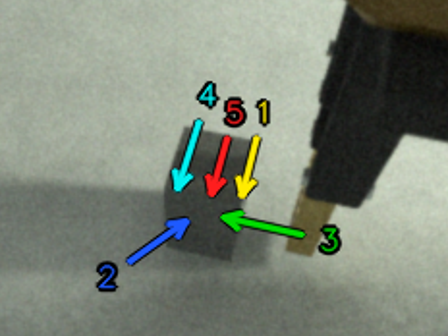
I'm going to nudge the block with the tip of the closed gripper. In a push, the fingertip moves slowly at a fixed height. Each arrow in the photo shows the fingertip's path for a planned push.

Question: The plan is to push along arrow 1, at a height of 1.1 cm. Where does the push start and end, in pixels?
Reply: From [256, 138] to [242, 194]

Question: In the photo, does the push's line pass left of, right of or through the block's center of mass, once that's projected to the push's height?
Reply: Right of it

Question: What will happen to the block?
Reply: It slides, and turns clockwise by about 25° (seen from above).
